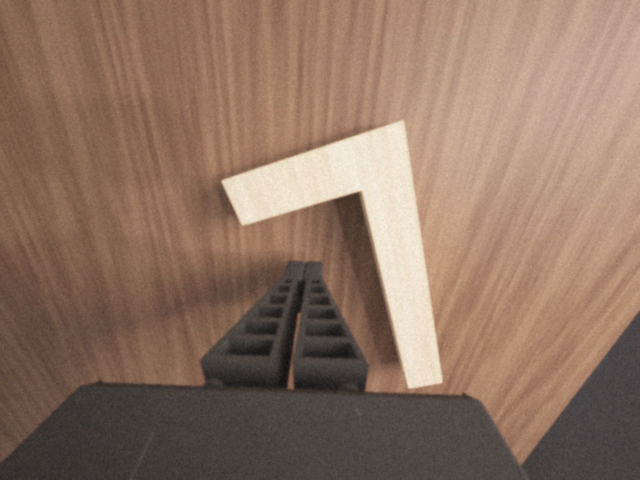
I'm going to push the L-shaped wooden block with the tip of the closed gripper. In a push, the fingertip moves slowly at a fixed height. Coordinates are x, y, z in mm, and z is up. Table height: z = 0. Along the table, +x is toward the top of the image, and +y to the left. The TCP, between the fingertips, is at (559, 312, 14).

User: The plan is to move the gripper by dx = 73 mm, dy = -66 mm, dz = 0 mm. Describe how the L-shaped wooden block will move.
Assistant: It slides, and turns clockwise by about 30° (seen from above).

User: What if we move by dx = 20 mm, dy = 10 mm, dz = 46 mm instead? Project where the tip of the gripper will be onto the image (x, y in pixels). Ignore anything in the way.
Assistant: (263, 299)

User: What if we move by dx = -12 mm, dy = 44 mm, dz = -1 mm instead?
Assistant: (232, 291)

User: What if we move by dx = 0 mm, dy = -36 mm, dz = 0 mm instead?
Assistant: (369, 277)
